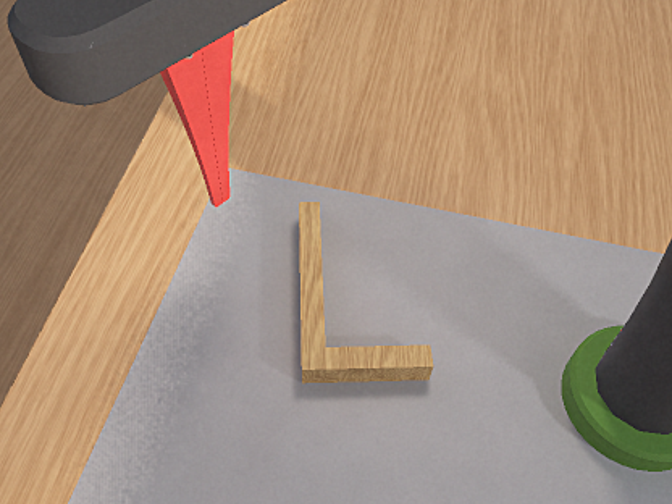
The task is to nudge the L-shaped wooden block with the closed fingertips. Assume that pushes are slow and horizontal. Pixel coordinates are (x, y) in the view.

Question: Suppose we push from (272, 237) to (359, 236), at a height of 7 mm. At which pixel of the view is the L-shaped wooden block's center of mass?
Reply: (332, 310)

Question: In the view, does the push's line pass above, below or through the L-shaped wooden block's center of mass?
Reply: Above it

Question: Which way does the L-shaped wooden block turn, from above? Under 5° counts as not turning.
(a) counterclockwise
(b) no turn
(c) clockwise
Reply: c
